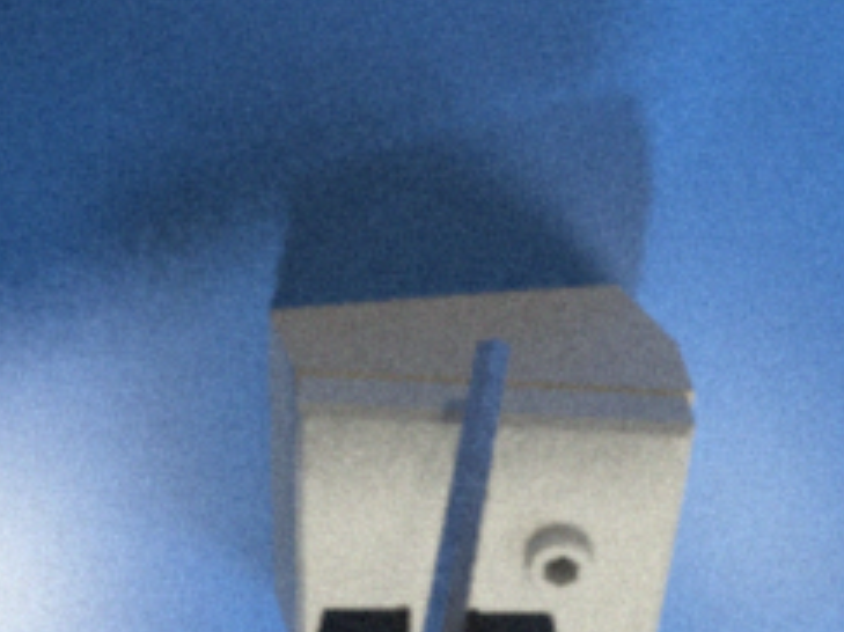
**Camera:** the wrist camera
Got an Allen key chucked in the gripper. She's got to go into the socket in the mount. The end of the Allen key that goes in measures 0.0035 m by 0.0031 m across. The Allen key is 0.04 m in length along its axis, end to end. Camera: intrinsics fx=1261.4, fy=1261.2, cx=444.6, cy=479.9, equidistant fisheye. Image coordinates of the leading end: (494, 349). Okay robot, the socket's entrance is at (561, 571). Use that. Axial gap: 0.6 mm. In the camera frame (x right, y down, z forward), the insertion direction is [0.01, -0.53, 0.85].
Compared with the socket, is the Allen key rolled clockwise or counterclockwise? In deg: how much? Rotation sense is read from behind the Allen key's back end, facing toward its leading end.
Hard to tell from this view: somewhere between 1 degree clockwise and 28 degrees counterclockwise. A closer look or another angle would help.

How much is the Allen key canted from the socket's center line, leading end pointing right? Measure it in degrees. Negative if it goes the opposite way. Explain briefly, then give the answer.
Leading end at (494, 349)
20 mm back along its center line: (462, 524)
If it were straight, that would be at (500, 465)
The difference has a component of 45.5 px left
At about 12.75 px/mm, that's 45.5 / 12.75 = 3.6 mm
Its back end leans asin(3.6 / 20) = 10° that way, so its leading end points right
Answer: 10

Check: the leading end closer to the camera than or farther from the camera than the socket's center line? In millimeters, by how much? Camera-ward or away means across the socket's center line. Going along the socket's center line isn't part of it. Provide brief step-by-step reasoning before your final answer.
Leading end at (494, 349), socket at (561, 571)
Gap along the axis ≈ 0.6 mm
Pushed straight in, it lands at (494, 346)
Its miss has a component of 230.3 px closer to the camera
Scale that way ≈ 8.88 px/mm
Offset = 230.3 / 8.88 = 25.9 mm
Answer: Closer, 25.9 mm

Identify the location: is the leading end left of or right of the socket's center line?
Left

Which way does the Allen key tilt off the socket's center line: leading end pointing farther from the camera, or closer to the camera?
Closer

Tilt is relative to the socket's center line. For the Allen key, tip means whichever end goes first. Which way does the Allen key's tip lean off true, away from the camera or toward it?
Toward

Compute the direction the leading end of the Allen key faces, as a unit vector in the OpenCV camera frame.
[0.15, -0.77, 0.62]

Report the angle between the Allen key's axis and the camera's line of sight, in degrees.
45 degrees

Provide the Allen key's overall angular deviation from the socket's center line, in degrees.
20 degrees
